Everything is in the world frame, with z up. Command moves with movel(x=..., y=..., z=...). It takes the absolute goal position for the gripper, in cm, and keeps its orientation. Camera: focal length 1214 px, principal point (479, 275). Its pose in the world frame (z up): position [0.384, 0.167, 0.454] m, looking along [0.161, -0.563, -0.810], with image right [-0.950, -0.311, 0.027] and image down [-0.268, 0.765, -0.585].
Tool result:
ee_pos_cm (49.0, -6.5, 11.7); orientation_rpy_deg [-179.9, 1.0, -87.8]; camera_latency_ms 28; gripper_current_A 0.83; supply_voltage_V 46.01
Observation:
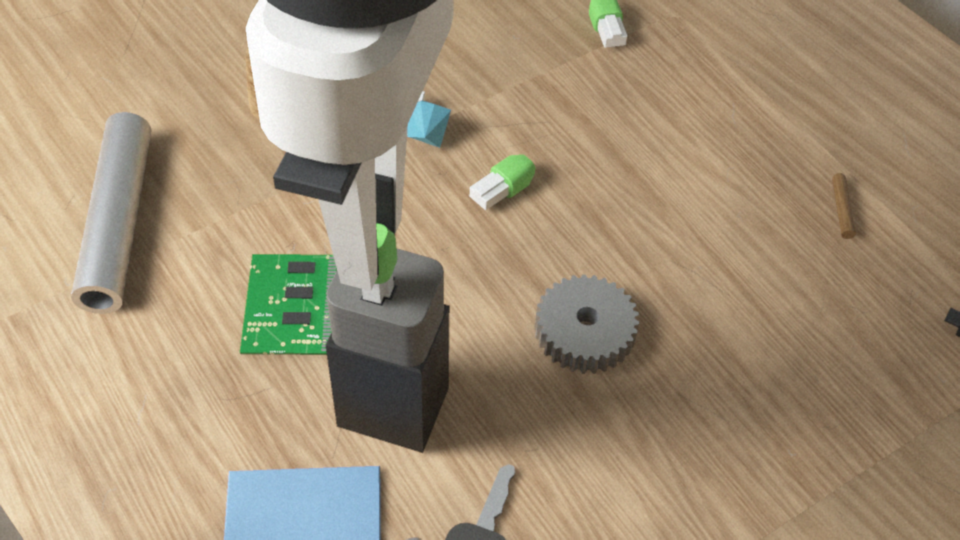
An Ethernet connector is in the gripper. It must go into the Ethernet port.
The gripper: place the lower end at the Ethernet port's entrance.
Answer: movel(x=49.0, y=-6.6, z=11.6)
